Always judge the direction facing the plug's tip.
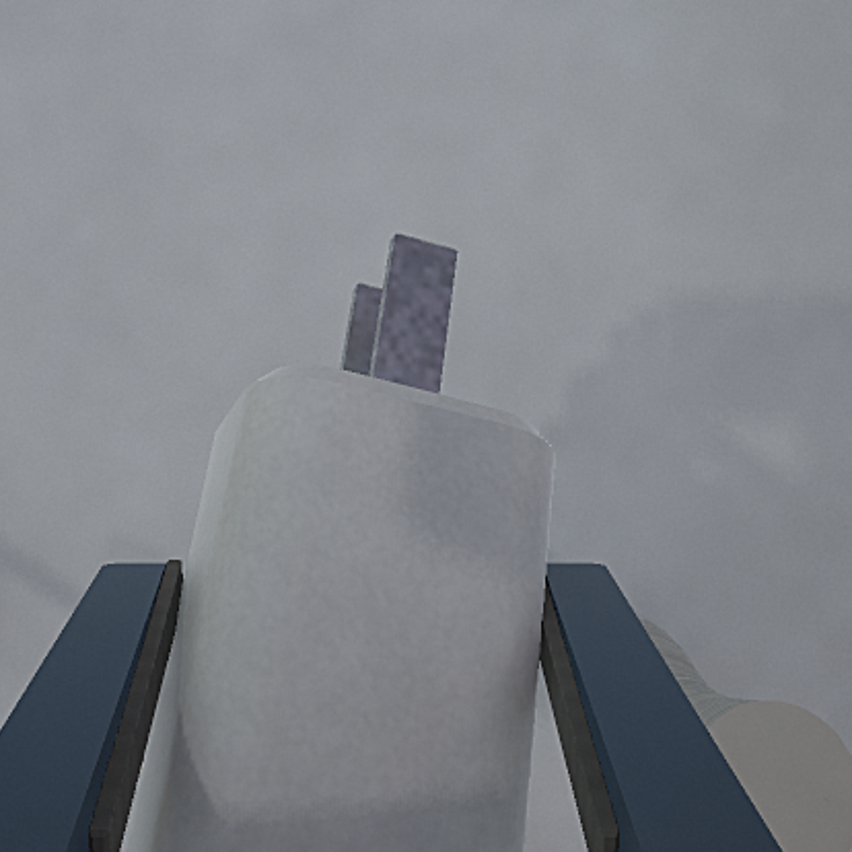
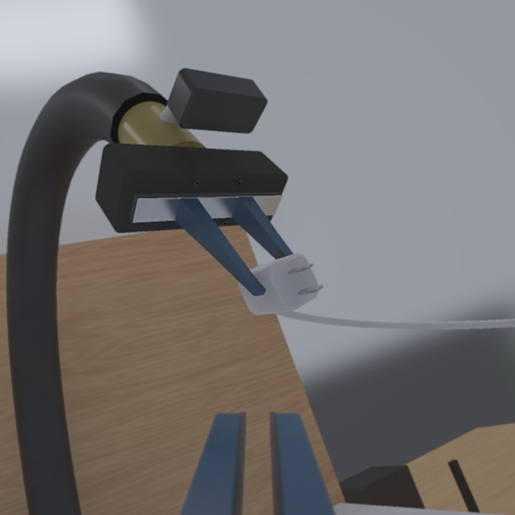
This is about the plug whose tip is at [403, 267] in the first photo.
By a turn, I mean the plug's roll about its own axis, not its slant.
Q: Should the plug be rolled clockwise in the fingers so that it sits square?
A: Yes
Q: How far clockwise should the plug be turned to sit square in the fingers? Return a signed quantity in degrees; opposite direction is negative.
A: 16
